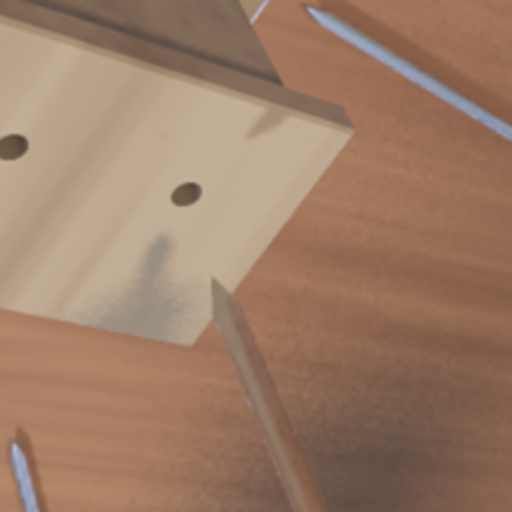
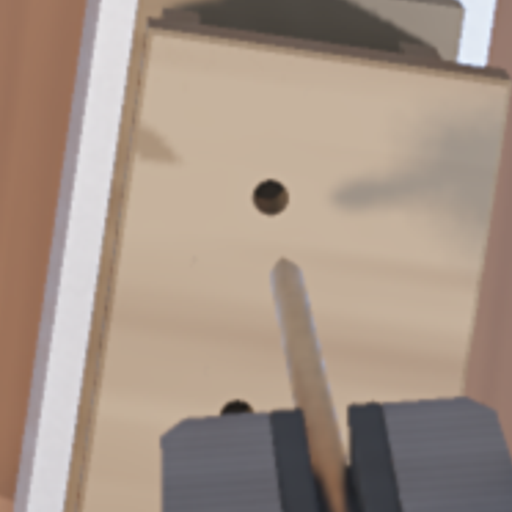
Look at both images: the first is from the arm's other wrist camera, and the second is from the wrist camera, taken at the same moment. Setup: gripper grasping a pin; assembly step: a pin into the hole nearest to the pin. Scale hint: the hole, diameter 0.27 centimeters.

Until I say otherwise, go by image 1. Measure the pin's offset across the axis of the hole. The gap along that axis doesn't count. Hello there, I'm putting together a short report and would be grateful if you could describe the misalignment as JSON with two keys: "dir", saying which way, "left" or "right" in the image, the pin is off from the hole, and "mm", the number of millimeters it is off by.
{"dir": "left", "mm": 0.7}
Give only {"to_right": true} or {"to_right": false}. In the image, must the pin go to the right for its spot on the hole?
{"to_right": true}
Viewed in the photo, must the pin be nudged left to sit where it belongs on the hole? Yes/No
No
